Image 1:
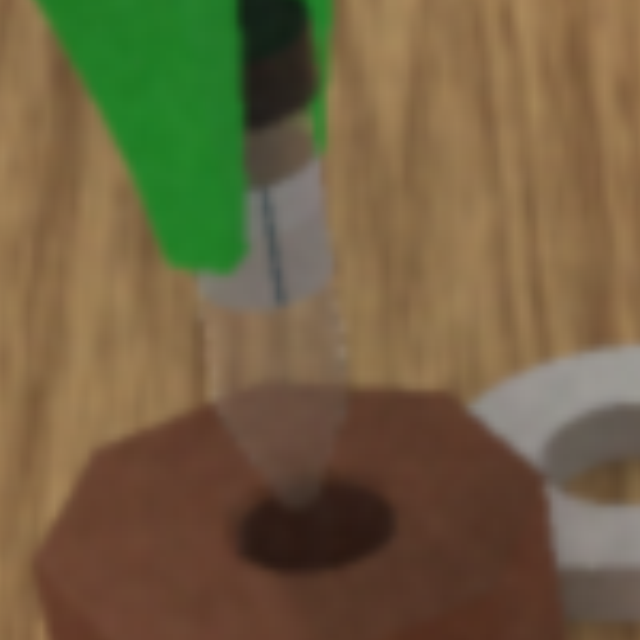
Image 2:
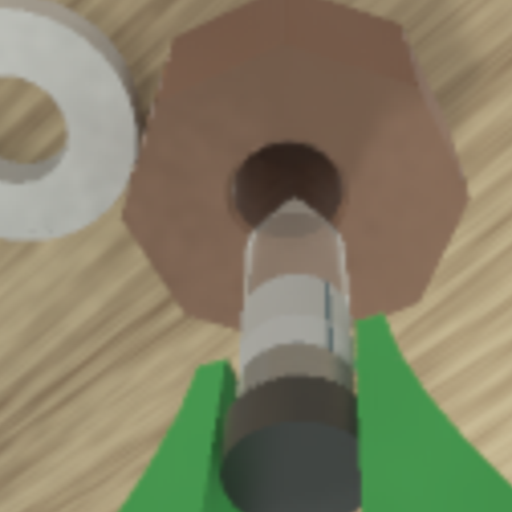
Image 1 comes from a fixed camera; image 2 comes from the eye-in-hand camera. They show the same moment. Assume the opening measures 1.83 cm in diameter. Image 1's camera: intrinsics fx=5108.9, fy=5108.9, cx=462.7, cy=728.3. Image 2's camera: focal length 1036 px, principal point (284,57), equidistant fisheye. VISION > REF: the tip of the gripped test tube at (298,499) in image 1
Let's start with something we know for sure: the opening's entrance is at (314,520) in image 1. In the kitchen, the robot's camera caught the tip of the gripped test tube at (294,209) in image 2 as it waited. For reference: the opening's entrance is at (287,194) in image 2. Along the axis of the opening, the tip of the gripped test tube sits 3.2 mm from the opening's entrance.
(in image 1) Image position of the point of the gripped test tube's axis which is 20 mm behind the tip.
(276,348)

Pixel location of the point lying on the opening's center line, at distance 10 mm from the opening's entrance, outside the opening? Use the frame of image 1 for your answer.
(303,446)

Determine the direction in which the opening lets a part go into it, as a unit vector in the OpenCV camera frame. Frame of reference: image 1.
[0.11, 0.80, 0.59]

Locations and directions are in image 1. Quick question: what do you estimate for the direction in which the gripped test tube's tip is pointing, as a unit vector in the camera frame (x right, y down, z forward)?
[0.10, 0.80, 0.60]

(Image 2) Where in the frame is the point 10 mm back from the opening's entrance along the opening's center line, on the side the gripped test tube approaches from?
(287,227)

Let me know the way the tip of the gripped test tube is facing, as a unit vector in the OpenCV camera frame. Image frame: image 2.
[0.00, -0.38, 0.93]

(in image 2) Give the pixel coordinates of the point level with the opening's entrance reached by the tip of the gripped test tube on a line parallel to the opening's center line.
(294,199)

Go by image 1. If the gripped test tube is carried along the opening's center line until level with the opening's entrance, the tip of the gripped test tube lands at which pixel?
(302,522)

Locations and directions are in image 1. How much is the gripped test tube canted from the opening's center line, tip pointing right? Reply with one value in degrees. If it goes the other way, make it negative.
-0.3
